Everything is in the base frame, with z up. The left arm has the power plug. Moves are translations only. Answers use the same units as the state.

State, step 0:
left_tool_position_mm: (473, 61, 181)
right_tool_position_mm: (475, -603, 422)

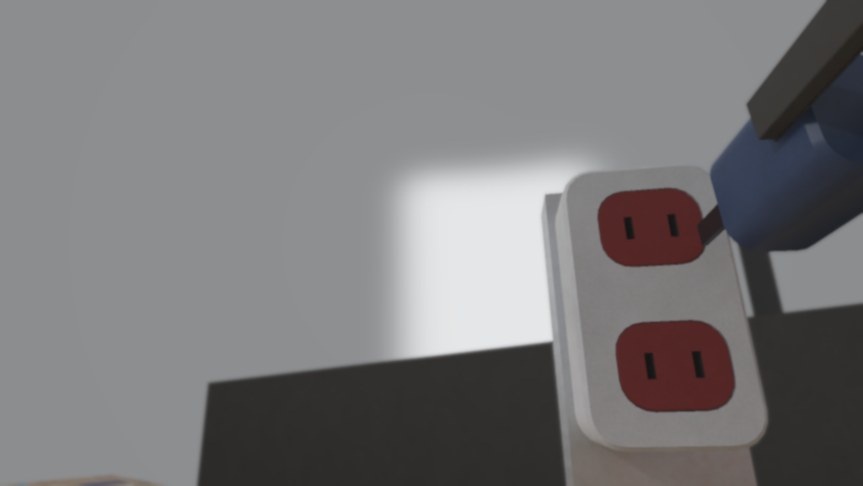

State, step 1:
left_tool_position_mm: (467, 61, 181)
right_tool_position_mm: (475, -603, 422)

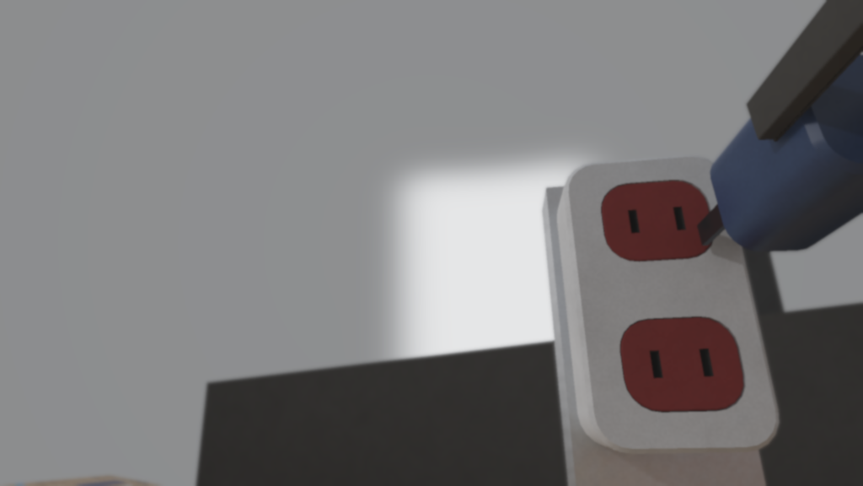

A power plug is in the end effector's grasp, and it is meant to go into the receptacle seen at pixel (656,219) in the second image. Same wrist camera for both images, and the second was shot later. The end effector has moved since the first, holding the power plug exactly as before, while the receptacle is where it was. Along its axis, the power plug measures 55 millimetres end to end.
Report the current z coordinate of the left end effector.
181
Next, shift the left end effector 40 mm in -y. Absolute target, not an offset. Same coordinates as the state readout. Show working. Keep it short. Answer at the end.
Now at (467, 61, 181)
Move by (0, -40, 0)
x: 467 + 0 = 467
y: 61 - 40 = 21
z: 181 + 0 = 181
Answer: (467, 21, 181)
